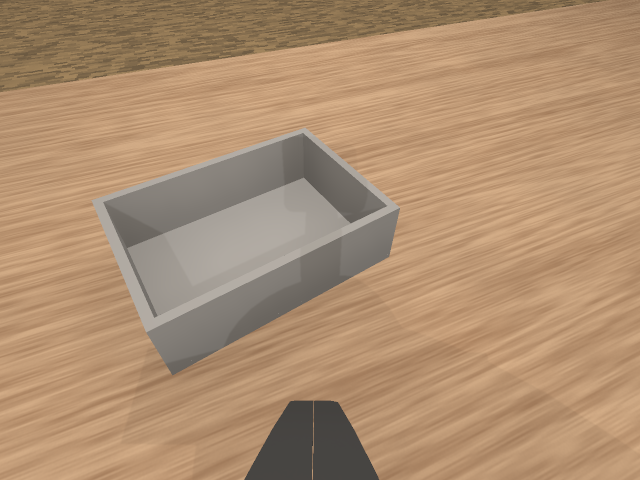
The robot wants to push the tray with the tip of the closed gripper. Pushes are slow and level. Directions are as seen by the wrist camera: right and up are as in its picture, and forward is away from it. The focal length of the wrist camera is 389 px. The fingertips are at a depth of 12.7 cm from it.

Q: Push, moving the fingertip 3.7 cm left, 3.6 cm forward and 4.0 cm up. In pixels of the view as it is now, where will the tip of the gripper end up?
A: [227, 274]

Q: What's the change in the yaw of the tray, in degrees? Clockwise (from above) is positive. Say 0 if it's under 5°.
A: 13
